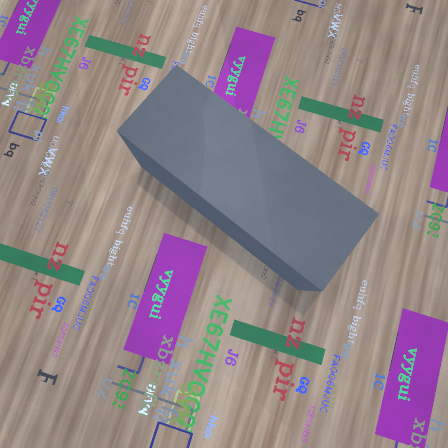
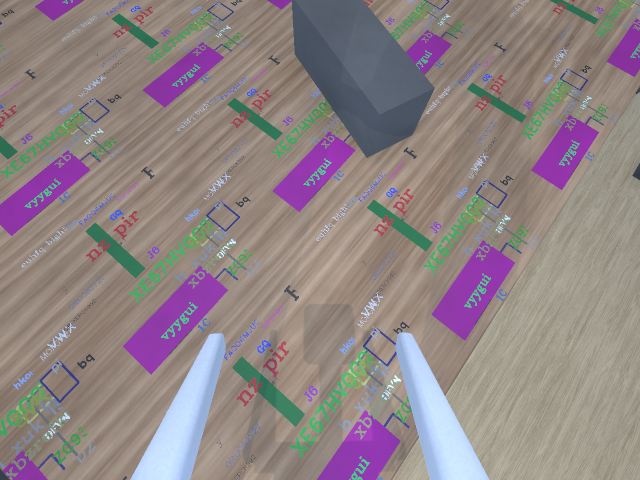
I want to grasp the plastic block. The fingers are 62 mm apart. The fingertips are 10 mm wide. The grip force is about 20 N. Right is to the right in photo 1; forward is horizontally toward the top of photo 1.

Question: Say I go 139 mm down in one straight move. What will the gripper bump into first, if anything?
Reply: Nothing
